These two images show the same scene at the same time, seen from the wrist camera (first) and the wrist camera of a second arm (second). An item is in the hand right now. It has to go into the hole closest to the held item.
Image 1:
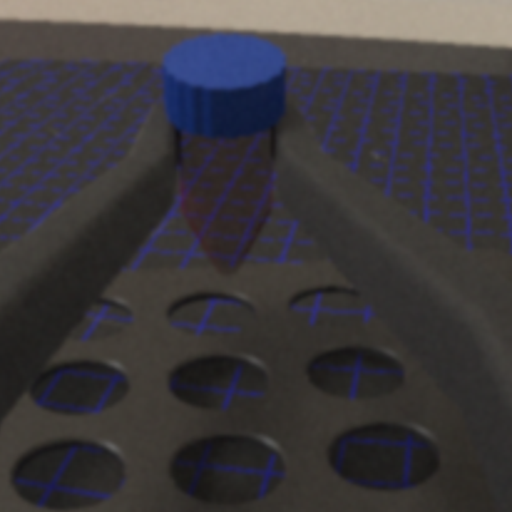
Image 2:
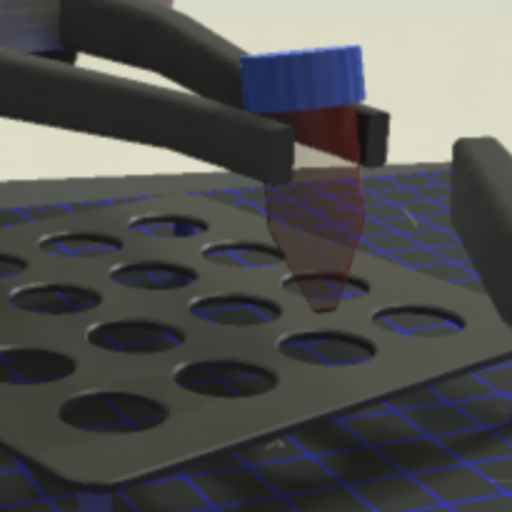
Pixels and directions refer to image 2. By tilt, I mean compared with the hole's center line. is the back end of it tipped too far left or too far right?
left
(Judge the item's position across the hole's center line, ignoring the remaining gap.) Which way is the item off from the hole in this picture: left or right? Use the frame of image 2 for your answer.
left
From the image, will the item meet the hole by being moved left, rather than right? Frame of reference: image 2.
No
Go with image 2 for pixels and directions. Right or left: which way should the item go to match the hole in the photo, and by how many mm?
Right, 0.7 mm
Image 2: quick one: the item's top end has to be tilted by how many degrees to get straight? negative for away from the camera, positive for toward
+9°
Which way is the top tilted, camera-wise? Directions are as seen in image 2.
Away from the camera.
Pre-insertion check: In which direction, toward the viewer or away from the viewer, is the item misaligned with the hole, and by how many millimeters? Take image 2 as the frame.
Toward the viewer, 3.9 mm
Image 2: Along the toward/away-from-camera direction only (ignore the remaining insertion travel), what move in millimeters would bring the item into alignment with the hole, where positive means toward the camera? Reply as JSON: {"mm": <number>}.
{"mm": -3.9}
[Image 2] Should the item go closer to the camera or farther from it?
Farther
